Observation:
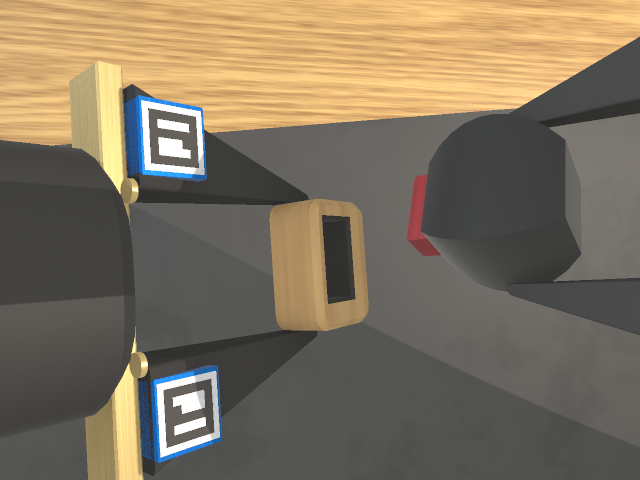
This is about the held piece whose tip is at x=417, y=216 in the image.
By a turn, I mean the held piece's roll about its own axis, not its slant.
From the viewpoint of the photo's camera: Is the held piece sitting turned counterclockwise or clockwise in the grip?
clockwise
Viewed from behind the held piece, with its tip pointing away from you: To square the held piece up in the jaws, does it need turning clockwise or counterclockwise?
counterclockwise
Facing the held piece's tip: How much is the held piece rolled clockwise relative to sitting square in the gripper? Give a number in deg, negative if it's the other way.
-26
